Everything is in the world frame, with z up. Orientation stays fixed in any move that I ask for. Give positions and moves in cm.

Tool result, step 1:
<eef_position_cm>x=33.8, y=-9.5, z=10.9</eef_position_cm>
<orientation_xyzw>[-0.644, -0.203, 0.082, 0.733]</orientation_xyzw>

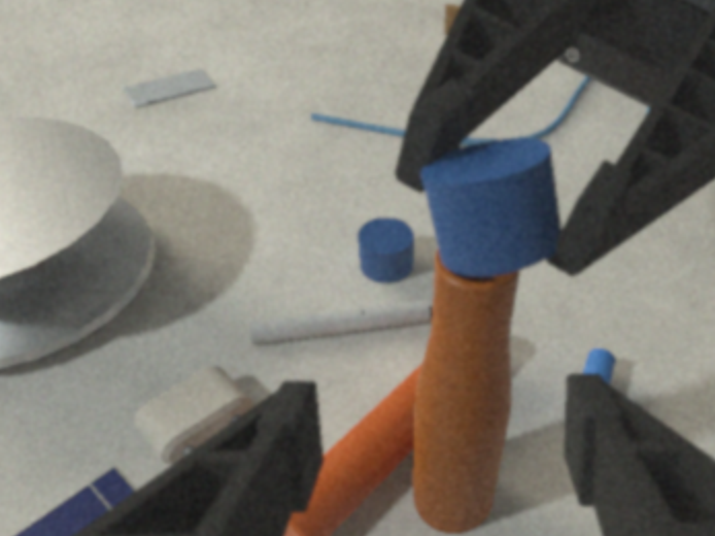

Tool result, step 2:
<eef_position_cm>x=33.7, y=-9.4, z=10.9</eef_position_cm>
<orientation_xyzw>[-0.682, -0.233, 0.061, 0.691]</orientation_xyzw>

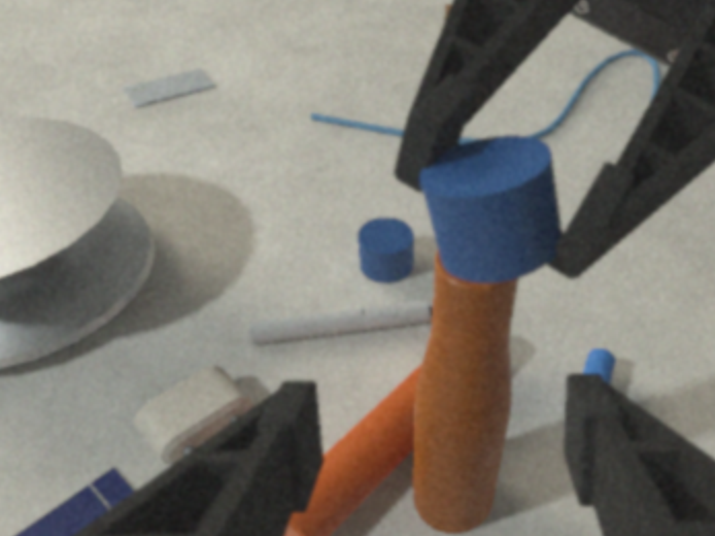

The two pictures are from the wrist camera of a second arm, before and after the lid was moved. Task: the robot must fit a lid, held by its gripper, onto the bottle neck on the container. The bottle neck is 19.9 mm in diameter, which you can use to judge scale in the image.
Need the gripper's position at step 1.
x=33.8, y=-9.5, z=10.9
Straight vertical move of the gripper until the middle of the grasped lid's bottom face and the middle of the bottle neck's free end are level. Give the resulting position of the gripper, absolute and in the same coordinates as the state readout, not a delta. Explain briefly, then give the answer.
Now at x=33.7, y=-9.4, z=10.9
Move by x=0.0, y=0.0, z=-1.3
x: 33.7 + 0.0 = 33.7
y: -9.4 + 0.0 = -9.4
z: 10.9 - 1.3 = 9.6
So: x=33.7, y=-9.4, z=9.6
